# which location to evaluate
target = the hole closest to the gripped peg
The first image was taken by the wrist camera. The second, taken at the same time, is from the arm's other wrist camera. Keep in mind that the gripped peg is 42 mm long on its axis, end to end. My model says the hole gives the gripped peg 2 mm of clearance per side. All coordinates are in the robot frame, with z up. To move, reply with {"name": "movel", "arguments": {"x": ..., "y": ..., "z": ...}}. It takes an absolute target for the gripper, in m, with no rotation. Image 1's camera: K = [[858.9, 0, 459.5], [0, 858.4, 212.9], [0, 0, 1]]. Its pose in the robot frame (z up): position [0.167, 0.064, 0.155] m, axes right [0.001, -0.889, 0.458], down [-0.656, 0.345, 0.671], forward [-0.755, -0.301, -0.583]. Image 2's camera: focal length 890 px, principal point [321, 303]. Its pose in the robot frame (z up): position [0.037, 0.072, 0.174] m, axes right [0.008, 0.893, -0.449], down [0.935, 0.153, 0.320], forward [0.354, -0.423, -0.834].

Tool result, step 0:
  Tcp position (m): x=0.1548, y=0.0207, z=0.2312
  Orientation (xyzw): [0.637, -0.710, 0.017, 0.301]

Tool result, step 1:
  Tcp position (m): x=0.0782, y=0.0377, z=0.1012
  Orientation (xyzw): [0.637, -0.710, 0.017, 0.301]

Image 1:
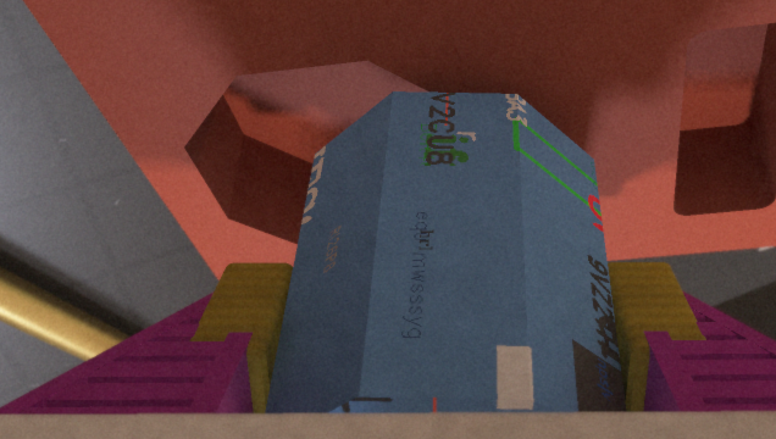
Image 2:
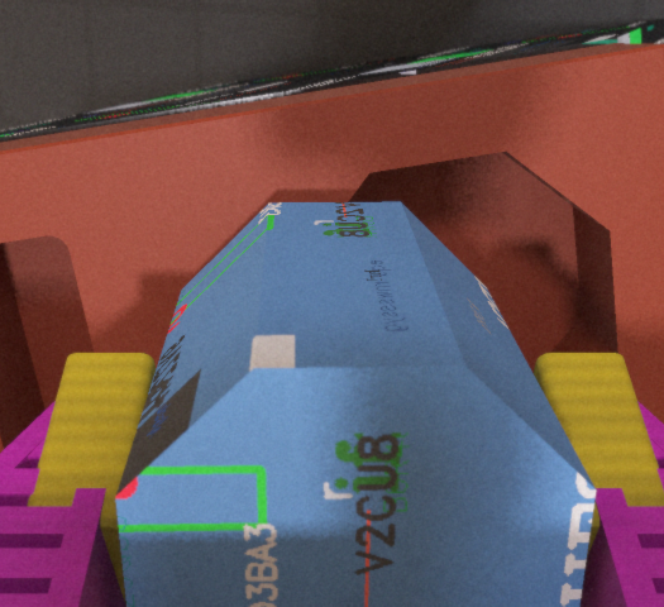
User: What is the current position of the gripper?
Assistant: x=0.0782, y=0.0377, z=0.1012
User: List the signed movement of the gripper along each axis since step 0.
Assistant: x=-0.0766, y=0.0170, z=-0.1300
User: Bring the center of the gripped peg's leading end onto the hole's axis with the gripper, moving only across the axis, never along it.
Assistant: {"name": "movel", "arguments": {"x": 0.0766, "y": 0.0517, "z": 0.0940}}
